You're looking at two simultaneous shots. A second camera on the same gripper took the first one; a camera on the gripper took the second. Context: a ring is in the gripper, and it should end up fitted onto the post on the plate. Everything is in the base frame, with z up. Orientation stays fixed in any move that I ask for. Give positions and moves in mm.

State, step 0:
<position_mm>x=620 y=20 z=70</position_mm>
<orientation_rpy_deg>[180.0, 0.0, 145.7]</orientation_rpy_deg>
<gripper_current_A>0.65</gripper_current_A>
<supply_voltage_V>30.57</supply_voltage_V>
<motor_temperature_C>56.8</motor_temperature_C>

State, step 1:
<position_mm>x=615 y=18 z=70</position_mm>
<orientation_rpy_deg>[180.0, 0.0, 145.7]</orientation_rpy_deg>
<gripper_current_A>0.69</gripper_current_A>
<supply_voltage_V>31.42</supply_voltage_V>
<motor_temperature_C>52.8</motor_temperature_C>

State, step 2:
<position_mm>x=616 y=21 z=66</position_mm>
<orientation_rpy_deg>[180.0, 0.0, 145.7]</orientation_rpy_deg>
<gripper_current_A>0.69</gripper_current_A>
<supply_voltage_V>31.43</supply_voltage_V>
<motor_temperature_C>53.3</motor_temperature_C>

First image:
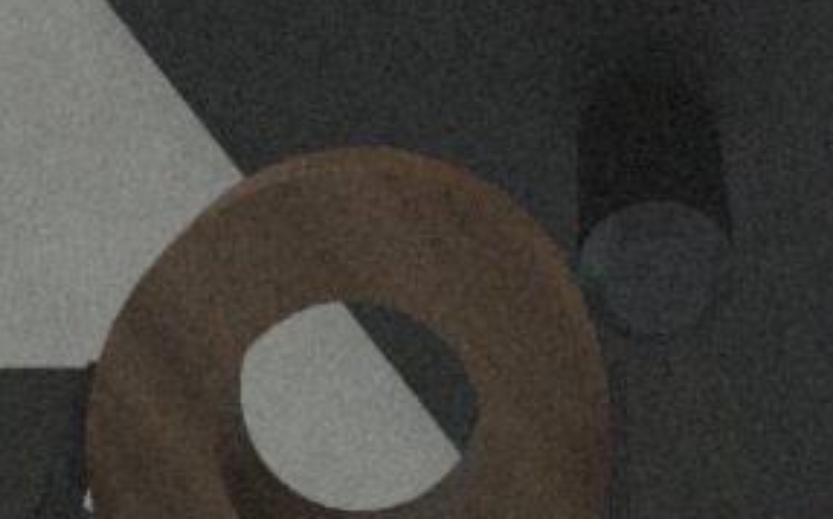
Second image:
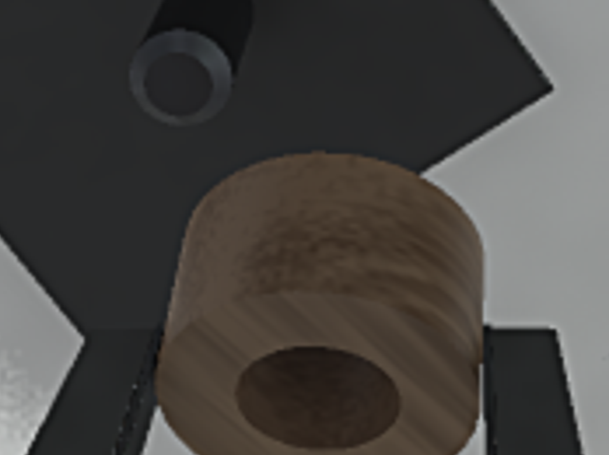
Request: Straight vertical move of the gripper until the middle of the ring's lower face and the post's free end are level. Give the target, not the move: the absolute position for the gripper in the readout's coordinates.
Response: x=616 y=21 z=38
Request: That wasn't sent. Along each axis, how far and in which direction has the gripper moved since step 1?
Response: x=1 y=3 z=-4
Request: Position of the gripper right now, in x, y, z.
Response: x=616 y=21 z=66
